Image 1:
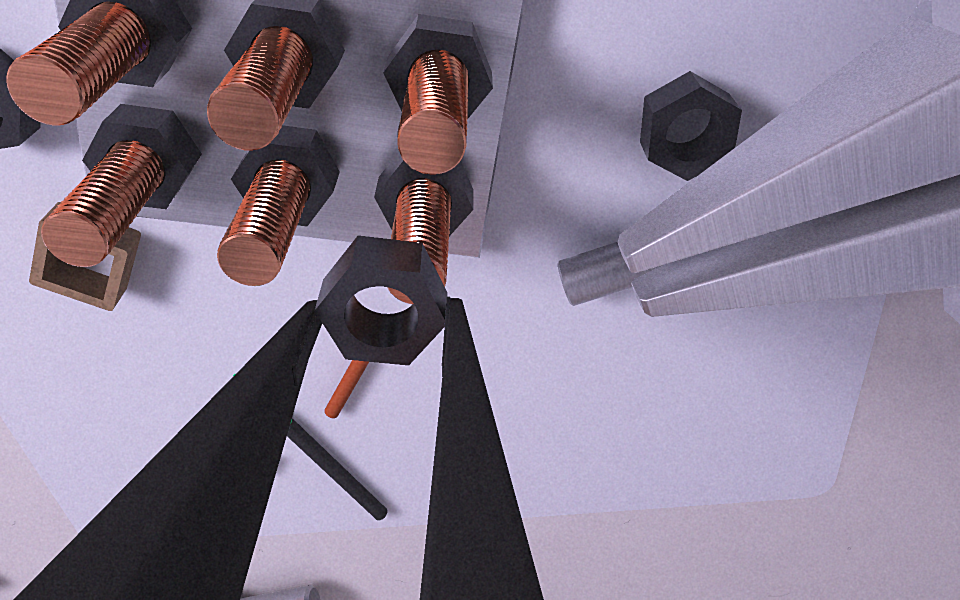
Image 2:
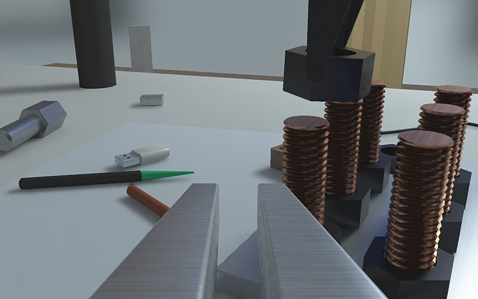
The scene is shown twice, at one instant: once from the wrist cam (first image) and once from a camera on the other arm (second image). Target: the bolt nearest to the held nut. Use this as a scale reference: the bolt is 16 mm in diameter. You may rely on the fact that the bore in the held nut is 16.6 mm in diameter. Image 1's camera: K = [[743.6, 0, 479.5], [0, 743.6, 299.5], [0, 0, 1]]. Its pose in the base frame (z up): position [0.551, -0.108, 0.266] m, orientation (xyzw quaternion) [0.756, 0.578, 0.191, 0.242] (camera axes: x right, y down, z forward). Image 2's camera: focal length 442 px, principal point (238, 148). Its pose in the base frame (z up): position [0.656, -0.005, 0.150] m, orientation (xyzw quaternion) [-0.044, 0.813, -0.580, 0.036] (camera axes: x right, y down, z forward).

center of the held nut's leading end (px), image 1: (386, 285)
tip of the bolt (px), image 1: (415, 281)
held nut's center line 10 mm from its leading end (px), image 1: (382, 308)
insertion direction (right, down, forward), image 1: [-0.01, -0.59, 0.81]
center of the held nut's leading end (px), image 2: (326, 92)
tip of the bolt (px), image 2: (306, 121)
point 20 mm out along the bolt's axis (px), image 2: (309, 60)
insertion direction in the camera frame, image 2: [0.01, 0.95, 0.33]
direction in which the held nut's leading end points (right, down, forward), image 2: [-0.03, 0.93, 0.36]
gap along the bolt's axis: 8.9 mm
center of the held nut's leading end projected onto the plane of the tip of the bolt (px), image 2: (324, 117)
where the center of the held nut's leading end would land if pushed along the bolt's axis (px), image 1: (389, 264)
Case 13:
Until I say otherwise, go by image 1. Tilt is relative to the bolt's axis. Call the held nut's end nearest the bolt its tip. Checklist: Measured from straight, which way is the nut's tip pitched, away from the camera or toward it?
The tip is pitched 3° away from the camera.
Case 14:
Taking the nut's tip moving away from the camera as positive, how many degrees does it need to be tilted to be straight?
-3°
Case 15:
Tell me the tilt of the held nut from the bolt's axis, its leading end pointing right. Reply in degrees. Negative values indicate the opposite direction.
-1
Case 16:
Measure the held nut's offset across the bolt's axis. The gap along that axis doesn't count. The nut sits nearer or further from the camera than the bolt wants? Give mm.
Nearer, 3.9 mm.
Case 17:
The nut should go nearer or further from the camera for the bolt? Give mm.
Further, 3.9 mm.
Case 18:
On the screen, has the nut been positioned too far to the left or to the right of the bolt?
It has been positioned too far to the left.
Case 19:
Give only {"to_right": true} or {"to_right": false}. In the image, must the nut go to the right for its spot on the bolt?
{"to_right": true}
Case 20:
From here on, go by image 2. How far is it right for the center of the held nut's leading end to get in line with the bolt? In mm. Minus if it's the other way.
-6.1
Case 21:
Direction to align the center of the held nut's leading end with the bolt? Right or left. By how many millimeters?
left, 6.1 mm
